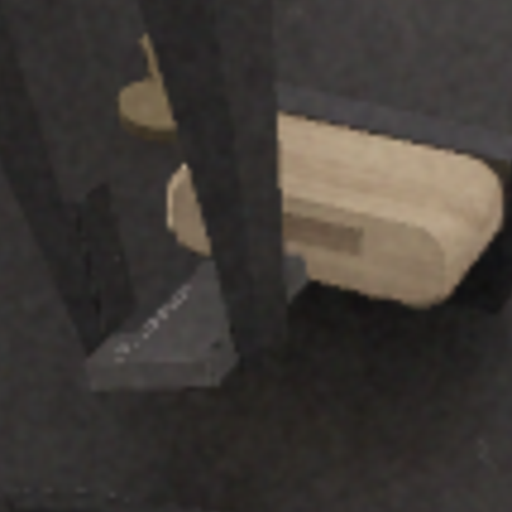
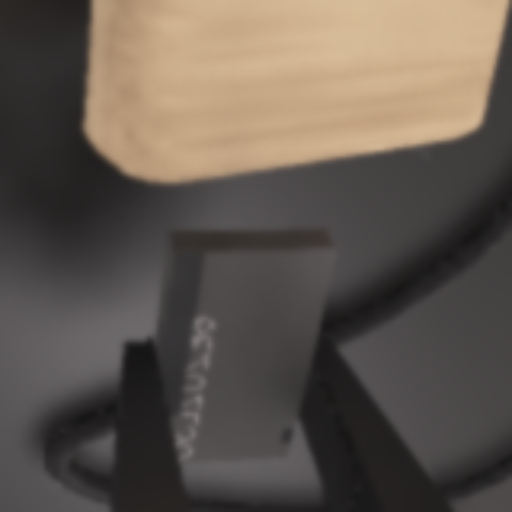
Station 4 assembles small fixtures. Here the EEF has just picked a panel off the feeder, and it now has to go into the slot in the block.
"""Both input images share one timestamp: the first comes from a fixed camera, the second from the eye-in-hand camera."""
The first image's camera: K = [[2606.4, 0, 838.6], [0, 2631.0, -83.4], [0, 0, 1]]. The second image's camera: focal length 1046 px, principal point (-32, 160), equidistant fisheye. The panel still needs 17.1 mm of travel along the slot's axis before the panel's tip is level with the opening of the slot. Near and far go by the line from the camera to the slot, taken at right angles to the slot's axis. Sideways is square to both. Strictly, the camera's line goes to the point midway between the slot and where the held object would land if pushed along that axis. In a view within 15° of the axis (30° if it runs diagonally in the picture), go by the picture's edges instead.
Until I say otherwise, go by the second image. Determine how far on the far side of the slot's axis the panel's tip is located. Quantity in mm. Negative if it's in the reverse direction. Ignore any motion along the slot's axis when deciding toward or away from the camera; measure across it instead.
-1
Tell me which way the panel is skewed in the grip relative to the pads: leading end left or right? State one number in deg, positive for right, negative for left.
-1
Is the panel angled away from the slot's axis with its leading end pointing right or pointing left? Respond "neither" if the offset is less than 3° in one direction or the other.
neither
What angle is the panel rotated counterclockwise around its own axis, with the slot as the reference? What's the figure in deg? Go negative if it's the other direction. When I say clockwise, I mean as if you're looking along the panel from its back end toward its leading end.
16
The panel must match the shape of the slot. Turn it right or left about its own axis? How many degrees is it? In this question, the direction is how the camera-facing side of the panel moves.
16° right
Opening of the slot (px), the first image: (302, 230)
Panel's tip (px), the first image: (248, 268)
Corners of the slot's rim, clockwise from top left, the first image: (244, 202), (362, 230), (360, 257), (243, 230)
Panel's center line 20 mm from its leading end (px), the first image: (204, 316)
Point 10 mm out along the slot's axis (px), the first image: (281, 252)
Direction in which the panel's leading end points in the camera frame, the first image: [0.21, -0.32, 0.92]
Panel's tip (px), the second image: (253, 239)
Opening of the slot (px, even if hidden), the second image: (297, 136)
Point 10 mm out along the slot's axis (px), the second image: (286, 197)
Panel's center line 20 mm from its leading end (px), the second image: (234, 346)
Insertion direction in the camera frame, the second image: [0.01, -0.87, -0.49]
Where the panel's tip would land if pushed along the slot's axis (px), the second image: (271, 136)
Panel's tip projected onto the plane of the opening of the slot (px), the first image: (284, 230)
